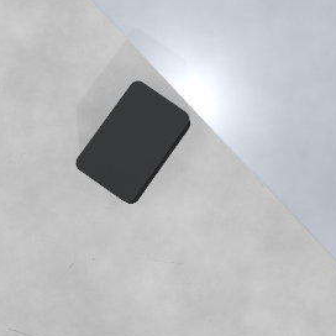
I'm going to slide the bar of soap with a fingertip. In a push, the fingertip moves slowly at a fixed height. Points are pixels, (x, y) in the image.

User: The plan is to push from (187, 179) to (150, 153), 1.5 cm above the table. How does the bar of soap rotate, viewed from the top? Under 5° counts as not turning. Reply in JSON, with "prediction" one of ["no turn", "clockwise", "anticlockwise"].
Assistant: {"prediction": "no turn"}
